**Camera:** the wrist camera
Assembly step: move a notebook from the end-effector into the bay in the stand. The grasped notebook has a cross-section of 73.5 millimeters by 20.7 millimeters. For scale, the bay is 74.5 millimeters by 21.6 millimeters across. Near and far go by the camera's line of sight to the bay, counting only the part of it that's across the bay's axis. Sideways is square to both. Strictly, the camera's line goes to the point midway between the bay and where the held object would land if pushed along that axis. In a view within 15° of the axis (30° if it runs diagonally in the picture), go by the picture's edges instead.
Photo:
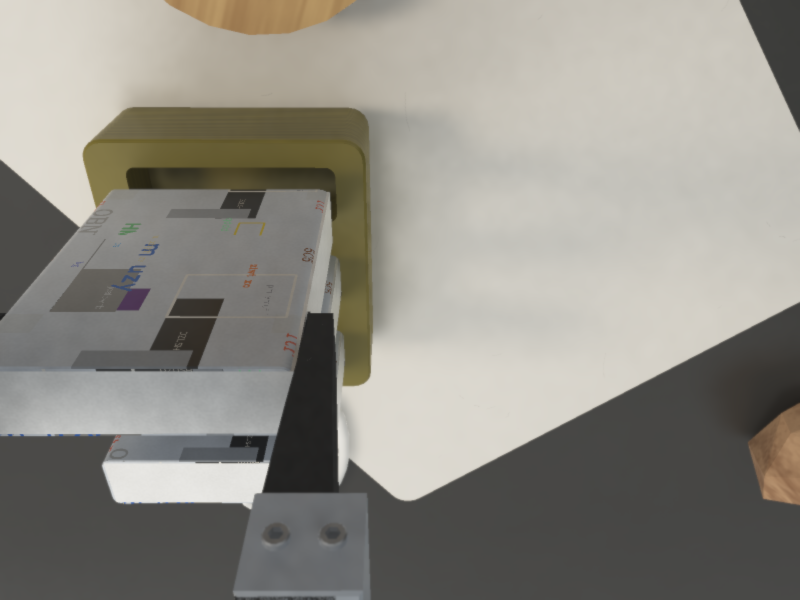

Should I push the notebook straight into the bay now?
Yes. It's lined up and straight, so guide it straight in.
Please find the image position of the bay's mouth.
(233, 195)
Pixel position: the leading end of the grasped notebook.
(222, 217)
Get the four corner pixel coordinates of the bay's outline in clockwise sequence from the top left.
(123, 167), (334, 167), (337, 222), (136, 222)
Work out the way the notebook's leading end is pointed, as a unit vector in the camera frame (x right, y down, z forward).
[-0.01, -0.55, 0.84]
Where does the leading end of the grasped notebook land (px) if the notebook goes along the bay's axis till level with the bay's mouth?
(233, 195)
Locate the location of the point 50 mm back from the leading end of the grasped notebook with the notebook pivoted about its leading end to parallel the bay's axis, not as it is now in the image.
(183, 298)
